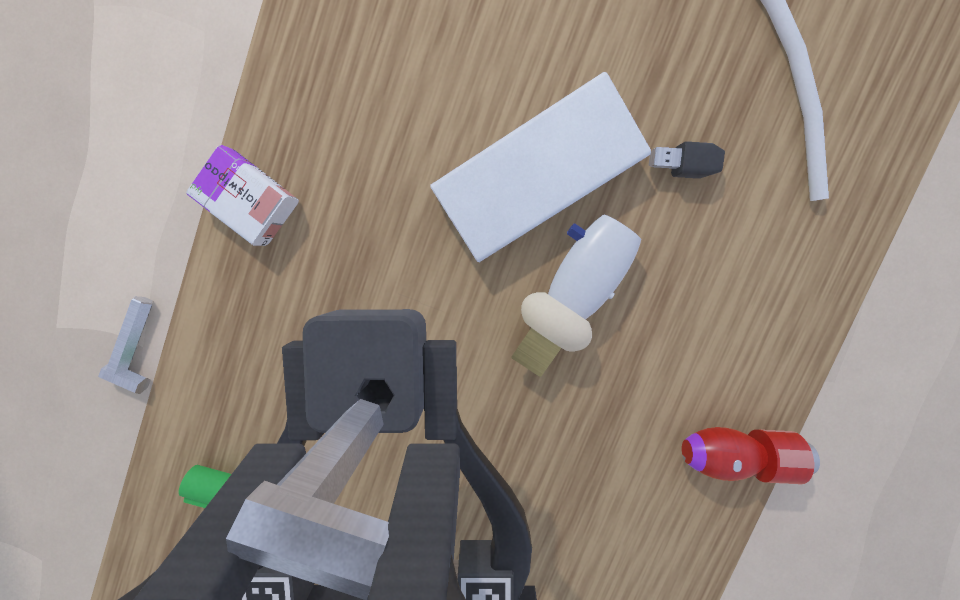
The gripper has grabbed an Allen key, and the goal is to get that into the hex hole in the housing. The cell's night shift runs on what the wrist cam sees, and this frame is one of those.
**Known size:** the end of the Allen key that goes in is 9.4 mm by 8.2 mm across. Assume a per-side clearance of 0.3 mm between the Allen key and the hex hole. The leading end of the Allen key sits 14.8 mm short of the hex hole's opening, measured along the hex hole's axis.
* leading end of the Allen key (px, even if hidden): x=365, y=417
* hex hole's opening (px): x=374, y=396
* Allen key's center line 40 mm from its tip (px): x=285, y=519
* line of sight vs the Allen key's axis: 25 degrees
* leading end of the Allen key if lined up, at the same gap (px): x=358, y=415
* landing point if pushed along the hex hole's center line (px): x=380, y=397
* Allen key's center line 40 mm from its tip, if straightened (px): x=285, y=519
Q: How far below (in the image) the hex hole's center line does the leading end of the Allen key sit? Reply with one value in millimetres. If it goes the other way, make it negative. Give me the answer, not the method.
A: +0.3
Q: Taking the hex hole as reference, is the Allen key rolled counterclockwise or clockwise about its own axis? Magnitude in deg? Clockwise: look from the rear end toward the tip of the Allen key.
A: clockwise, 19 degrees
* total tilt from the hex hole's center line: 0 degrees
